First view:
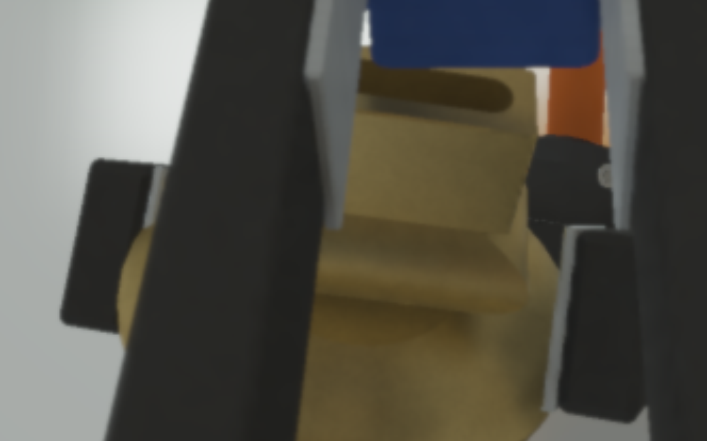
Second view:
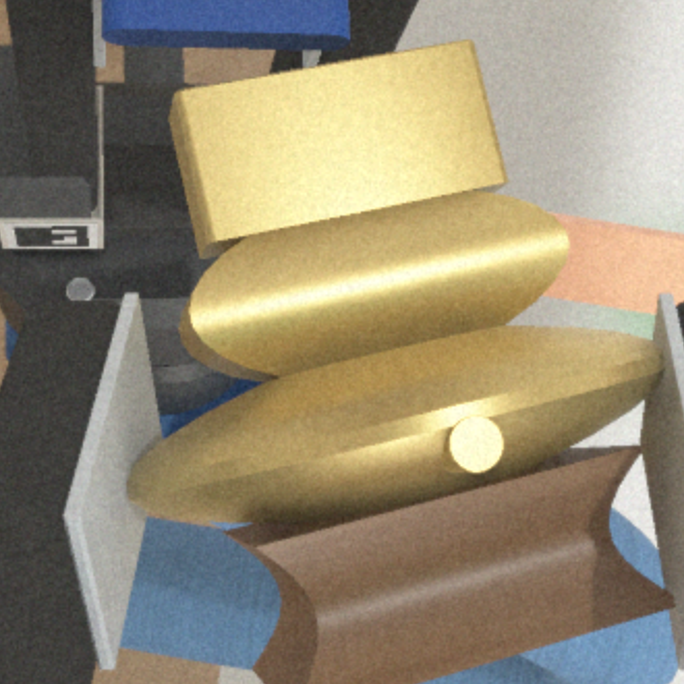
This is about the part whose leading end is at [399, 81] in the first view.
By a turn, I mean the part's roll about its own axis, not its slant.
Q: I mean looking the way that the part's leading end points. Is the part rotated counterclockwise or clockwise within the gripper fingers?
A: clockwise
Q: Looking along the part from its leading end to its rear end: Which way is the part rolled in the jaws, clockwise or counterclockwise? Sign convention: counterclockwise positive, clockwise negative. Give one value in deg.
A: 14
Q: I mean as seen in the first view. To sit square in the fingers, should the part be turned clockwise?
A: yes
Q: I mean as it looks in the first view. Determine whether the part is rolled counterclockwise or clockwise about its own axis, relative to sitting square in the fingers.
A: counterclockwise
